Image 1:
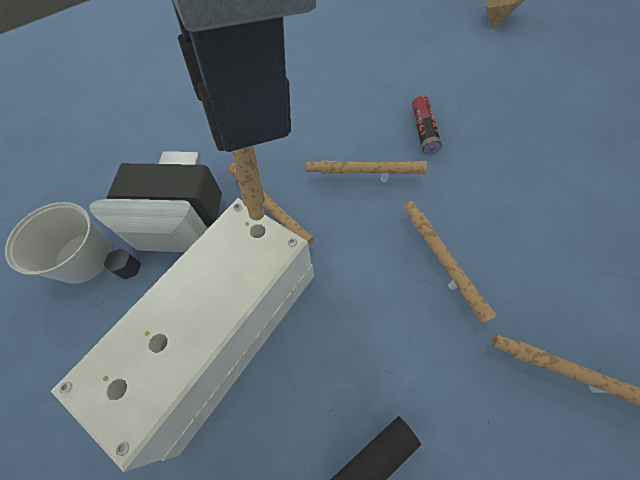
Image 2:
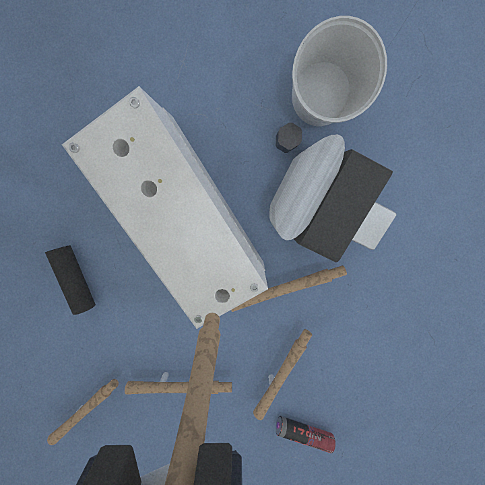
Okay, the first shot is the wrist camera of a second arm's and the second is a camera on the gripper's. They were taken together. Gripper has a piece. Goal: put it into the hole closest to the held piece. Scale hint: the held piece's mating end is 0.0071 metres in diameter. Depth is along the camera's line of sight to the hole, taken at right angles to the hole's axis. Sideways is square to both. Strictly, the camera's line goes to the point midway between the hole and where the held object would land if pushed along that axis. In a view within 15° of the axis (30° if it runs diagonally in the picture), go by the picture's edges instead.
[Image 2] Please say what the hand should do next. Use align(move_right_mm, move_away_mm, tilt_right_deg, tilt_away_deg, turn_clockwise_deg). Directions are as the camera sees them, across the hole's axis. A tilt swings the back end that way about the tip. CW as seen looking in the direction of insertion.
align(2.0, -3.3, -3, -5, 0)
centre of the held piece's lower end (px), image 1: (256,214)
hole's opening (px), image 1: (257,230)
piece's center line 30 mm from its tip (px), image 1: (246,168)
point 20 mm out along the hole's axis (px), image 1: (248,209)
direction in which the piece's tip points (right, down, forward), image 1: [-0.05, 0.51, 0.86]
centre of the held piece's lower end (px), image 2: (212,318)
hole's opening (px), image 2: (222,296)
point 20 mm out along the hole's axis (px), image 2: (217,315)
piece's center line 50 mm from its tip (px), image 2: (191,434)
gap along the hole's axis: 18.4 mm
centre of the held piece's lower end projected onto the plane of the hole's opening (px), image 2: (217,300)
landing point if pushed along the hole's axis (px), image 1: (264,233)
